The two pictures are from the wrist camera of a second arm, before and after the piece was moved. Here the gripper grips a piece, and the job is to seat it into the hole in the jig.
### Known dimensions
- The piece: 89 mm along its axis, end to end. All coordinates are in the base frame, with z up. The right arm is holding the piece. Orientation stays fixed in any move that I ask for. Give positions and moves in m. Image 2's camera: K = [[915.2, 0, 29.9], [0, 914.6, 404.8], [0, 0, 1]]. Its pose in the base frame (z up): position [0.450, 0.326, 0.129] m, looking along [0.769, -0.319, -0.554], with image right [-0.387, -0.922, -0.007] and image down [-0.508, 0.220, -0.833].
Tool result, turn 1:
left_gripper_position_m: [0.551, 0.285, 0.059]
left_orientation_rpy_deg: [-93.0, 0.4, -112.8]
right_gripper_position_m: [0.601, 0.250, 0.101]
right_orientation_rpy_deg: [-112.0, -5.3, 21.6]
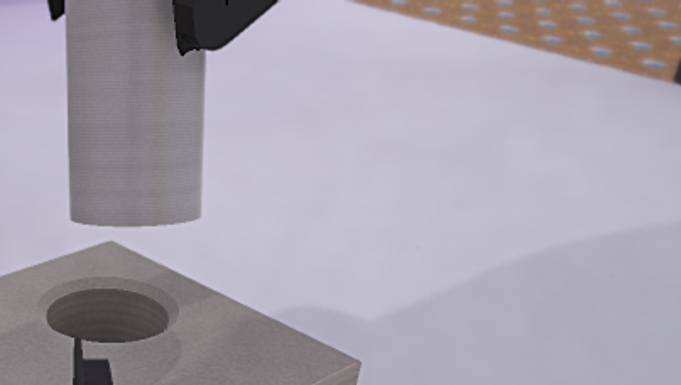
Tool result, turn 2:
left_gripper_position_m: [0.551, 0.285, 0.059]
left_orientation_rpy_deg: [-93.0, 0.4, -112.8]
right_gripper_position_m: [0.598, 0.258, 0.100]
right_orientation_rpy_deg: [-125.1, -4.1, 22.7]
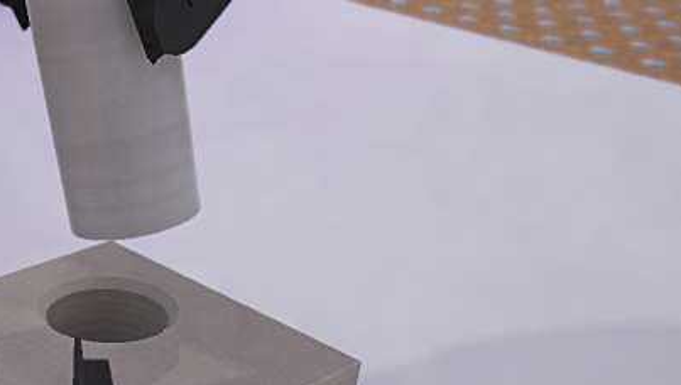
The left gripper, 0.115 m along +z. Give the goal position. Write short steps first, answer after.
Now at [0.551, 0.285, 0.059]
Move by [0.000, 0.000, 0.115]
x: 0.551 + 0.000 = 0.551
y: 0.285 + 0.000 = 0.285
z: 0.059 + 0.115 = 0.174
Final answer: [0.551, 0.285, 0.174]
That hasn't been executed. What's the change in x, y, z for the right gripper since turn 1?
[-0.003, 0.008, -0.001]
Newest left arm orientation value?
[-93.0, 0.4, -112.8]
